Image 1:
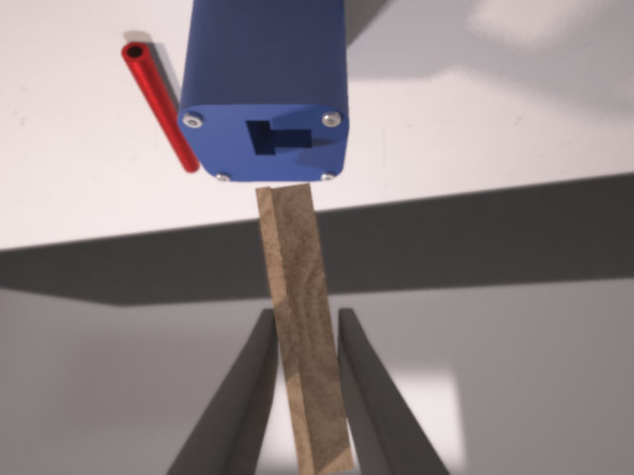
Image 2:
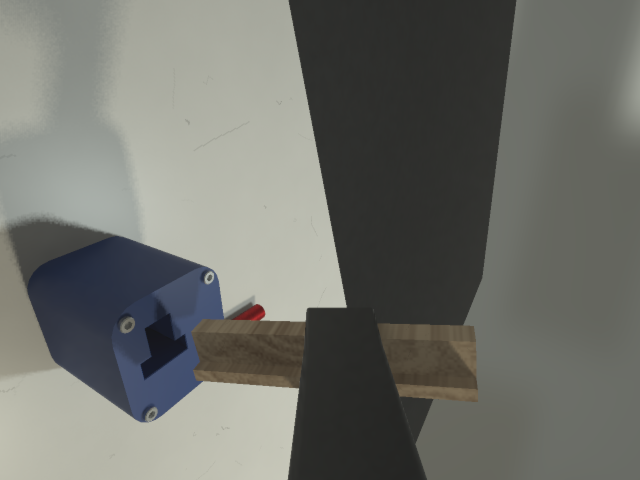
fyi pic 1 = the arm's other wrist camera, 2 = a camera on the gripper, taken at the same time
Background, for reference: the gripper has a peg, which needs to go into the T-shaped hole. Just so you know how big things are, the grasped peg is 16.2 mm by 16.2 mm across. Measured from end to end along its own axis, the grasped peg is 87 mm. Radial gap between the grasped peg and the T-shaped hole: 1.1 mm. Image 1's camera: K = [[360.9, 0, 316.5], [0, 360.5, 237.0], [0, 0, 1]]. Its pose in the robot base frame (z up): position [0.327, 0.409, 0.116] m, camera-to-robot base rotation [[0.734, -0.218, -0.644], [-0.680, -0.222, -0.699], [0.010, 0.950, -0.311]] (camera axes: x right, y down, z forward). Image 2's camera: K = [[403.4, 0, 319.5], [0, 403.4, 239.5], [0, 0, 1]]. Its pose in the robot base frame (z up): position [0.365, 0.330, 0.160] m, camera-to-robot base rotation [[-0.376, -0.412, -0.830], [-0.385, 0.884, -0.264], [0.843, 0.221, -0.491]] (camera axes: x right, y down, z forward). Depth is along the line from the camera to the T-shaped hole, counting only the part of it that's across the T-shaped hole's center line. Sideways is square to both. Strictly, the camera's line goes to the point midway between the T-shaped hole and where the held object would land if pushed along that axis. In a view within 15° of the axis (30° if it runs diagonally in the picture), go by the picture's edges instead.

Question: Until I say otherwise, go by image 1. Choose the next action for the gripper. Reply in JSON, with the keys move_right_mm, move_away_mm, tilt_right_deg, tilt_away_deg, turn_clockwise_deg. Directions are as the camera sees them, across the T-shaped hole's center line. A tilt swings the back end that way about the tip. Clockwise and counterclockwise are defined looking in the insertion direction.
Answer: {"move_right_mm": -1.1, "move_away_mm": -6.0, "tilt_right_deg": -10, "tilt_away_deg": -17, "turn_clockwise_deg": -1}
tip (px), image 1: (283, 188)
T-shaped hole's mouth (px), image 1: (281, 139)
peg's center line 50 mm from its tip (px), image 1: (308, 347)
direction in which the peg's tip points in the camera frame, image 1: [-0.15, -0.99, 0.00]
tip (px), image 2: (202, 345)
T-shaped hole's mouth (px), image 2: (162, 342)
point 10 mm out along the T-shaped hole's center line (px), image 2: (182, 353)
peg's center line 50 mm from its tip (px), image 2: (345, 352)
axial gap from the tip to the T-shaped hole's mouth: 13.5 mm
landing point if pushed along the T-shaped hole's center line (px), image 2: (176, 332)
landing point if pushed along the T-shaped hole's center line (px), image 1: (284, 150)
